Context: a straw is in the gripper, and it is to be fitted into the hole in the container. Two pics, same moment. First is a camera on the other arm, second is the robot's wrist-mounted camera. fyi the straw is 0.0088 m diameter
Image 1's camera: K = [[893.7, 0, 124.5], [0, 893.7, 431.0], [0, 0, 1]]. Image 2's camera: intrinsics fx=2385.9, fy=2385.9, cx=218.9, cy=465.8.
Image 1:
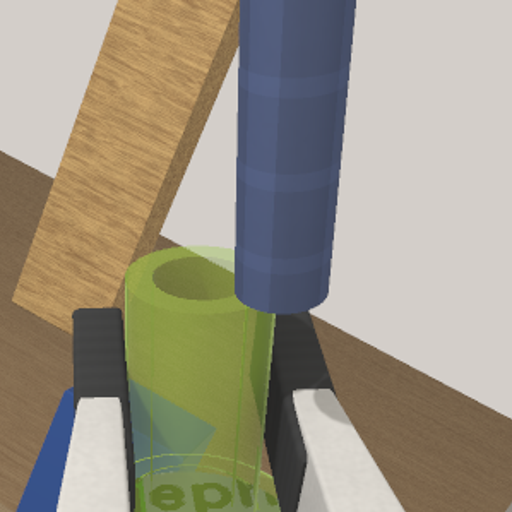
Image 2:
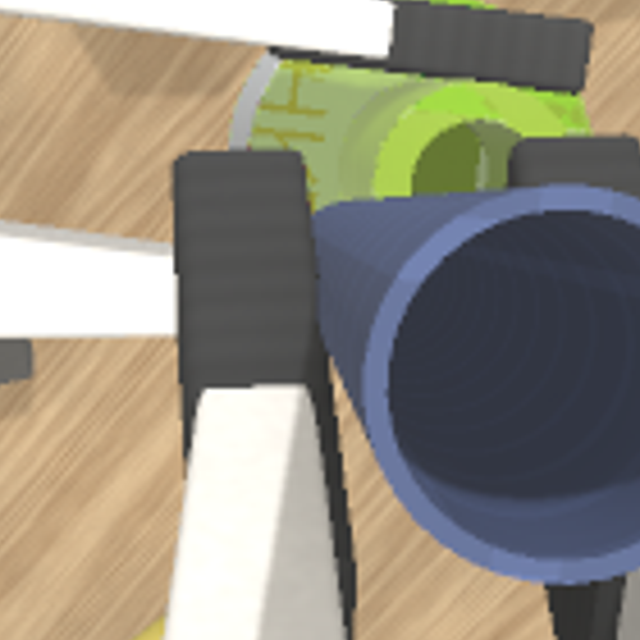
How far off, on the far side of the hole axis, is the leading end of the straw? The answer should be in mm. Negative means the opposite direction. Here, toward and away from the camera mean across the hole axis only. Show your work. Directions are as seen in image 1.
Tip at (281, 289), hole at (201, 277)
Gap along the axis ≈ 3.1 mm
Pushed straight in, it lands at (278, 318)
Its miss has a component of 36.5 px toward the camera
Scale that way ≈ 4.55 px/mm
Offset = 36.5 / 4.55 = 8.0 mm
Final answer: -8.0

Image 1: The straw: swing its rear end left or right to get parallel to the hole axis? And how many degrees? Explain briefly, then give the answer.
Tip at (281, 289)
20 mm back along its center line: (293, 72)
If it were straight, that would be at (303, 67)
The difference has a component of 10.1 px left
At about 12.48 px/mm, that's 10.1 / 12.48 = 0.8 mm
Its rear end leans asin(0.8 / 20) = 2° that way, so its tip points right
Final answer: Right, 2°

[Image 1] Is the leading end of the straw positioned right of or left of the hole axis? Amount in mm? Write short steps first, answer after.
Tip at (281, 289), hole at (201, 277)
Gap along the axis ≈ 3.1 mm
Pushed straight in, it lands at (278, 318)
Its miss has a component of 79.4 px right
Scale that way ≈ 9.97 px/mm
Offset = 79.4 / 9.97 = 8.0 mm
Final answer: Right, 8.0 mm

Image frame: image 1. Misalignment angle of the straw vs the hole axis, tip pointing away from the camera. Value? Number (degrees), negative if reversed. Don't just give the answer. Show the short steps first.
Tip at (281, 289)
20 mm back along its center line: (293, 72)
If it were straight, that would be at (303, 67)
The difference has a component of 4.4 px toward the camera
At about 3.14 px/mm, that's 4.4 / 3.14 = 1.4 mm
Its rear end leans asin(1.4 / 20) = 4° that way, so its tip points away from the camera
Final answer: 4
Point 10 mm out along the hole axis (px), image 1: (205, 184)
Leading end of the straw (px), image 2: (350, 259)
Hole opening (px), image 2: (477, 188)
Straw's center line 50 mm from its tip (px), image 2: (383, 278)
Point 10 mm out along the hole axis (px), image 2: (497, 195)
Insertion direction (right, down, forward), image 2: [-0.04, -0.17, 0.99]
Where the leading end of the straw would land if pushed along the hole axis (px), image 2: (346, 255)
